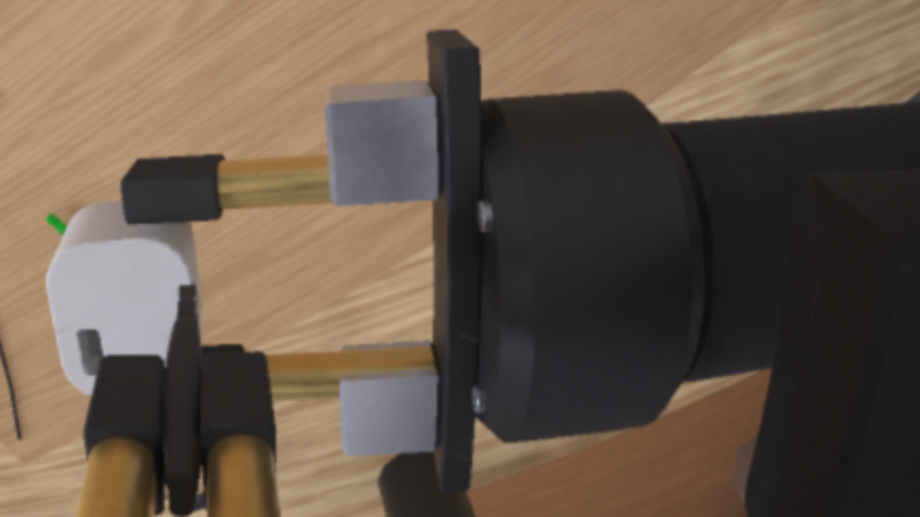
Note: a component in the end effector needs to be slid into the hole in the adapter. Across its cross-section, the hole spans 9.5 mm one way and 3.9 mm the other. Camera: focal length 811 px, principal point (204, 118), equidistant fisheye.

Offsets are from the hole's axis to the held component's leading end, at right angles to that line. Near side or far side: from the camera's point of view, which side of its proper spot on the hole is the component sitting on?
Near side
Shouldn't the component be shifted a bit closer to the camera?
No
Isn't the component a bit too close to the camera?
Yes
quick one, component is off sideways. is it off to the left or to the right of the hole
to the right
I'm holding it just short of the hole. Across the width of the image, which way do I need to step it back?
To the left.
